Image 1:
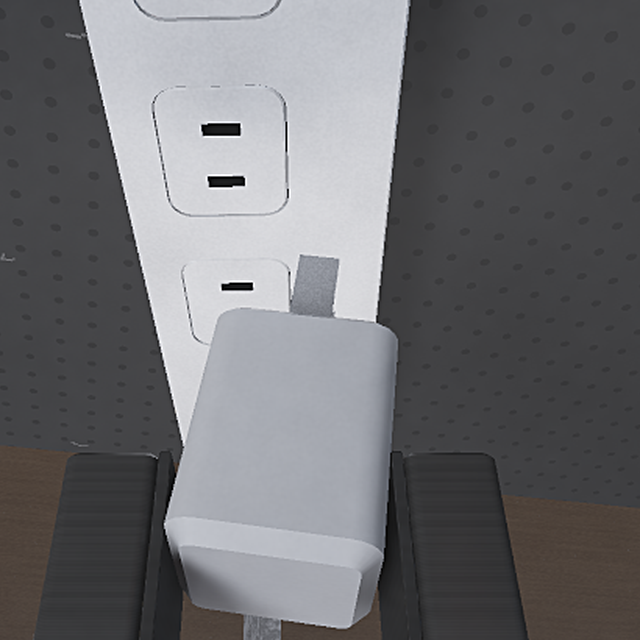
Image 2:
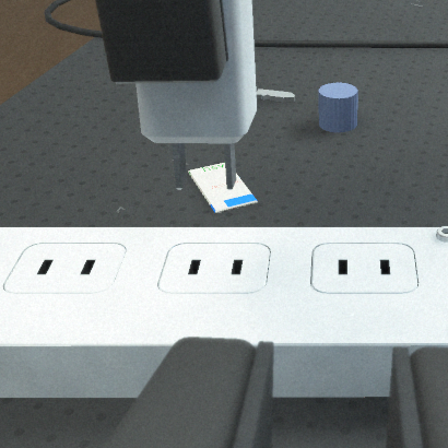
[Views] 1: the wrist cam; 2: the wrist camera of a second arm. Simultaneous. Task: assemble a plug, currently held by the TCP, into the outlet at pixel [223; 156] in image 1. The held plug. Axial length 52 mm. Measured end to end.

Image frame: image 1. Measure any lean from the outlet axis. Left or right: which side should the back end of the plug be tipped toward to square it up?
Right

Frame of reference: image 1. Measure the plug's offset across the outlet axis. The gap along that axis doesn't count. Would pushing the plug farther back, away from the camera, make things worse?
No

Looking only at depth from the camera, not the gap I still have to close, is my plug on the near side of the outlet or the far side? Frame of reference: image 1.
It's on the near side.

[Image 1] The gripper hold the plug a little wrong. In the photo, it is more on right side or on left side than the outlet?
Right side
